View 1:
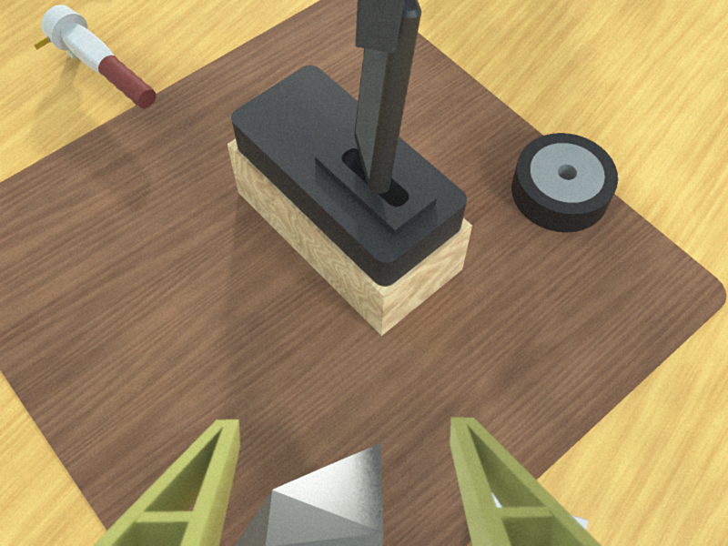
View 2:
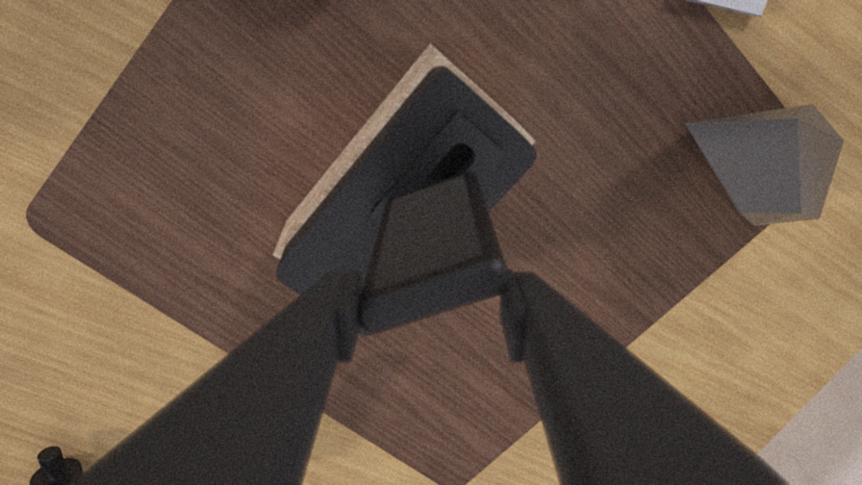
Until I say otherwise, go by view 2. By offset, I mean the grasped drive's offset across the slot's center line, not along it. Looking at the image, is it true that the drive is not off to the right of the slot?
Yes

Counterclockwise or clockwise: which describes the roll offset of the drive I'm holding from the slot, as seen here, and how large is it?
Clockwise, 29.9°.

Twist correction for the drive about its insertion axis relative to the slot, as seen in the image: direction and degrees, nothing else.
counterclockwise 29.9°

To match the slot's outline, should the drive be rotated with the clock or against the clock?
against

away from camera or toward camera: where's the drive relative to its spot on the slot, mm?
away from camera, 1.1 mm

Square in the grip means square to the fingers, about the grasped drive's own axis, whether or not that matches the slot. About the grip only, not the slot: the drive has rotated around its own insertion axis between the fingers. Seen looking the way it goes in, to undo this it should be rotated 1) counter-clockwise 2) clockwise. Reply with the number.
2

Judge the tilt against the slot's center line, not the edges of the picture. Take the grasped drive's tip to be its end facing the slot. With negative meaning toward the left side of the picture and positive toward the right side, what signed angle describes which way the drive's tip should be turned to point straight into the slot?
-3.4°

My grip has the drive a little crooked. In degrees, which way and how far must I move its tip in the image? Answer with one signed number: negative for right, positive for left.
3.4°

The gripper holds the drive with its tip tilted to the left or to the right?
The tip is tilted to the right.

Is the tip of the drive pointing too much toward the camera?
No

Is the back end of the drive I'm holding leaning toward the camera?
Yes.
